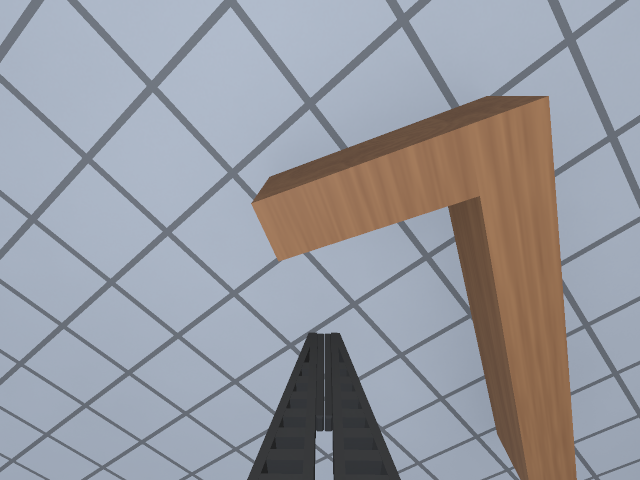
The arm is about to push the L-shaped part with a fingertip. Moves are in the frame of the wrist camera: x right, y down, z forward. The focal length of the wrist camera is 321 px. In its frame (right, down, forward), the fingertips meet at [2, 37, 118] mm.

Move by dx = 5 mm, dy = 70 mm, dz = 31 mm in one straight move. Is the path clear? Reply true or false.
true

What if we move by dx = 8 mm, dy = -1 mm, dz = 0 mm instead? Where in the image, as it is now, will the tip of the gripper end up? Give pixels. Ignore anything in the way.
[346, 335]

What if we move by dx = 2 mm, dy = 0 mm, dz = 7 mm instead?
[330, 333]

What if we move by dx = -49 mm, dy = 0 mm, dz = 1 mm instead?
[191, 339]

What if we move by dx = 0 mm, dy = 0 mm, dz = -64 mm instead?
[329, 460]
